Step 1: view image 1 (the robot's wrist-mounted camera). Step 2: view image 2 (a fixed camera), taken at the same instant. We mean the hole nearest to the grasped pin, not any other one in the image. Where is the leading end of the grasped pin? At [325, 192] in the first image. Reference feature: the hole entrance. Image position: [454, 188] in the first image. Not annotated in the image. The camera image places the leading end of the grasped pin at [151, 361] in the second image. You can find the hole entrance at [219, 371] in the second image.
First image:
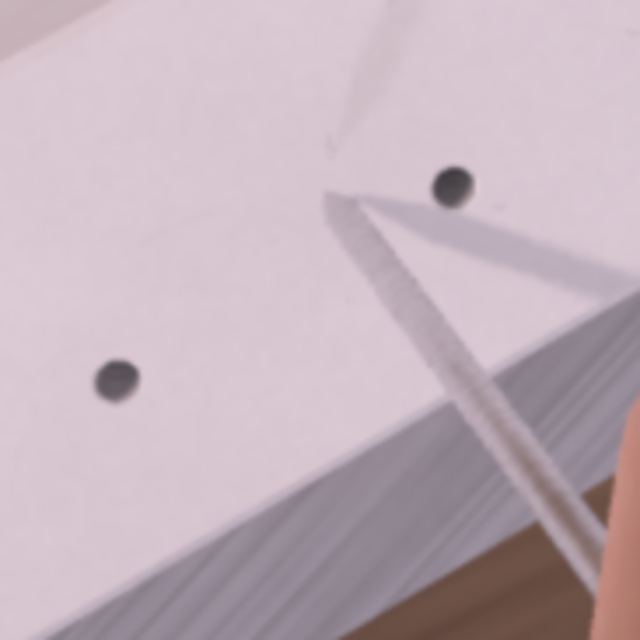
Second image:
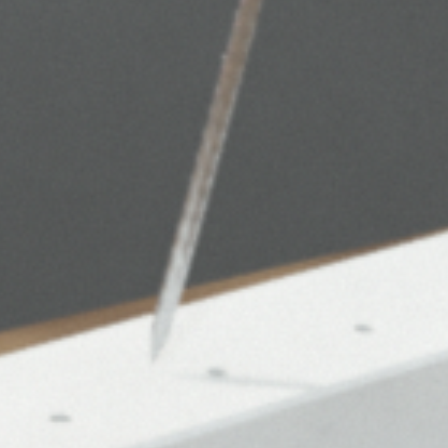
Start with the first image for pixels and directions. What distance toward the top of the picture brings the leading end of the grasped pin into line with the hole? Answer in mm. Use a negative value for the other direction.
-0.5

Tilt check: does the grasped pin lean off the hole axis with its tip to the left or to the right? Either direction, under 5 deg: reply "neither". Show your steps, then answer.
Tip at [325, 192]
30 mm back along its center line: [518, 453]
If it were straight, that would be at [370, 358]
The difference has a component of 149.0 px to the right
At about 23.91 px/mm, that's 149.0 / 23.91 = 6.2 mm
Its back end leans asin(6.2 / 30) = 12° that way, so its tip points to the left
Final answer: Left

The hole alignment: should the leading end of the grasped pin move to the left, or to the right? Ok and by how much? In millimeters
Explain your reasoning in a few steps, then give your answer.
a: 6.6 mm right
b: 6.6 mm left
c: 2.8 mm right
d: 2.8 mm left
Tip at [325, 192], hole at [454, 188]
Gap along the axis ≈ 1.2 mm
Pushed straight in, it lands at [324, 186]
Its miss has a component of 130.4 px to the left
Scale that way ≈ 19.82 px/mm
Offset = 130.4 / 19.82 = 6.6 mm
Final answer: a

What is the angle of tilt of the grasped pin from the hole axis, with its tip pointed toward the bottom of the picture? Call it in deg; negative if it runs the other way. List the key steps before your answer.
Tip at [325, 192]
30 mm back along its center line: [518, 453]
If it were straight, that would be at [370, 358]
The difference has a component of 112.9 px toward the bottom of the picture
At about 22.93 px/mm, that's 112.9 / 22.93 = 4.9 mm
Its back end leans asin(4.9 / 30) = 9° that way, so its tip points toward the top of the picture
Final answer: -9
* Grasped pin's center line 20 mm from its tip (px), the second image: [202, 178]
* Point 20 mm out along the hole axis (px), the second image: [221, 173]
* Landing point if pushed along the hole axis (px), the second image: [151, 373]

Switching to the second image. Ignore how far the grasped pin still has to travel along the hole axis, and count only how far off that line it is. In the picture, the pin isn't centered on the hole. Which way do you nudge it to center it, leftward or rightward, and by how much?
Rightward, 6.5 mm

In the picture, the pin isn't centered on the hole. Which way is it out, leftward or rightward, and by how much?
Leftward, 6.5 mm
